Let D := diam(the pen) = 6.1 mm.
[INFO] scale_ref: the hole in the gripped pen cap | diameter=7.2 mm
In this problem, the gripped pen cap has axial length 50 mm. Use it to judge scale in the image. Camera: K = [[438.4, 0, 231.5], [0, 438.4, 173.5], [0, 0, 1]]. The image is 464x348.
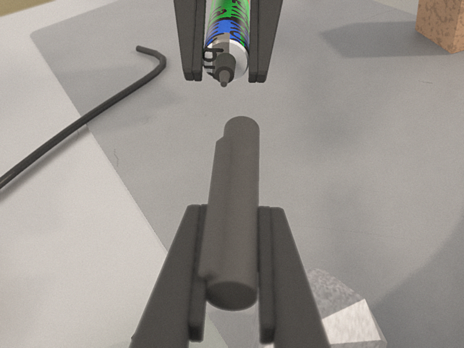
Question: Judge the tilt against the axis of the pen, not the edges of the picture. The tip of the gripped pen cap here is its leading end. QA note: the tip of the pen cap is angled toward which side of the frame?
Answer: Right
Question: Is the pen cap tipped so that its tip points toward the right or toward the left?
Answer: Its tip points toward the right.
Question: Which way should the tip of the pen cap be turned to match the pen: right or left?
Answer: Left
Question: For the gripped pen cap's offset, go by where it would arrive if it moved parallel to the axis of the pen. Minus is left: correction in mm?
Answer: -5.4 mm
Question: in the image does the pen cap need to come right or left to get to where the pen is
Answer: left
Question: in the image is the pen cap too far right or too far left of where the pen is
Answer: too far right
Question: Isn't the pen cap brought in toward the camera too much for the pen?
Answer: No
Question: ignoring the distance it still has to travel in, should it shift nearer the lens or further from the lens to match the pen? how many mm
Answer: nearer the lens, 7.1 mm
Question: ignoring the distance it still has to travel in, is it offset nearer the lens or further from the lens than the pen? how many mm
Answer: further from the lens, 7.1 mm
